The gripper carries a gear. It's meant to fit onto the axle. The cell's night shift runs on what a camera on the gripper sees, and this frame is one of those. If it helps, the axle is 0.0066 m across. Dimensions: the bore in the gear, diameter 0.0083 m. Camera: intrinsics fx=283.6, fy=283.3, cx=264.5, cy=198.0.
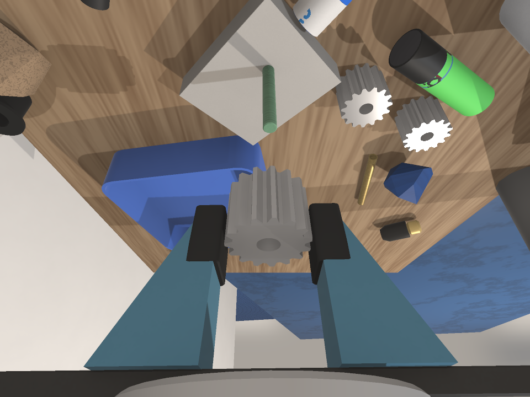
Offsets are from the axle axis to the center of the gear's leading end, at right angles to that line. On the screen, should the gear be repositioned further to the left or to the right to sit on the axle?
It should be repositioned further to the right.

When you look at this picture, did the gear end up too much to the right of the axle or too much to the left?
left

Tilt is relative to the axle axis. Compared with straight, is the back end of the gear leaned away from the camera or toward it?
Toward the camera

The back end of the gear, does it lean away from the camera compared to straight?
No

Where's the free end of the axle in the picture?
(269, 128)

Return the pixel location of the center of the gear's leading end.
(267, 194)

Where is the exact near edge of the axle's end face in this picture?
(269, 123)

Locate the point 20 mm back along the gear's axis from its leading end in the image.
(268, 236)

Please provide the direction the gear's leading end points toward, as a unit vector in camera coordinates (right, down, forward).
[-0.01, -0.74, 0.67]

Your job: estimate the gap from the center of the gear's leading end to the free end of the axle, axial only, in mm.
36.2 mm

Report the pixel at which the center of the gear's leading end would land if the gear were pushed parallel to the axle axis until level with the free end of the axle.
(266, 129)

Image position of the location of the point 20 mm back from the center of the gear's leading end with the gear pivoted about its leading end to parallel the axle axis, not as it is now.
(268, 240)
